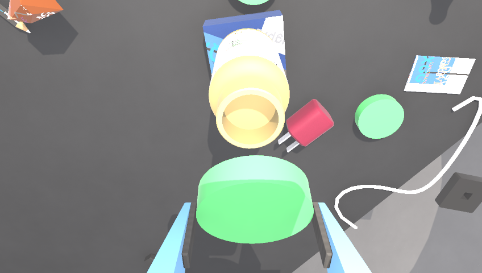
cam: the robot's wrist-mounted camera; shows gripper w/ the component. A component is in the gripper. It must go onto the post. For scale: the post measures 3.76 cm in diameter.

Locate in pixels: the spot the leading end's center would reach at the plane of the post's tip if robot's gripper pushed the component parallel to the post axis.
[249, 118]

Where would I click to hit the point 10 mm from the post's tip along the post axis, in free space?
[250, 129]

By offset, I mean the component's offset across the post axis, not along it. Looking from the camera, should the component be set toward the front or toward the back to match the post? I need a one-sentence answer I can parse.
It should be set toward the back.

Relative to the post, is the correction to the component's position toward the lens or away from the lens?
Away from the lens

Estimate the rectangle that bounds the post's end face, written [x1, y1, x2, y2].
[217, 89, 283, 148]

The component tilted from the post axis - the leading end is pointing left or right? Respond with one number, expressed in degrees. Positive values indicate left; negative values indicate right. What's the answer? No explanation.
0

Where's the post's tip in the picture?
[250, 120]

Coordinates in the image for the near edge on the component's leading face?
[251, 154]

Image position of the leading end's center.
[253, 190]

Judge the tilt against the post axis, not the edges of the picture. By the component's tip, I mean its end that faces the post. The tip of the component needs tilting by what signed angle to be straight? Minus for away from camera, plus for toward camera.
-15°

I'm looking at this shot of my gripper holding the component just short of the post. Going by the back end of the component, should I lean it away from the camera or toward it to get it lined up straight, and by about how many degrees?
Toward the camera, 15°

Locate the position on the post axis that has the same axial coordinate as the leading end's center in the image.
[254, 192]

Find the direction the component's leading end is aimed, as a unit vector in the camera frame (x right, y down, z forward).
[-0.02, -0.72, 0.69]
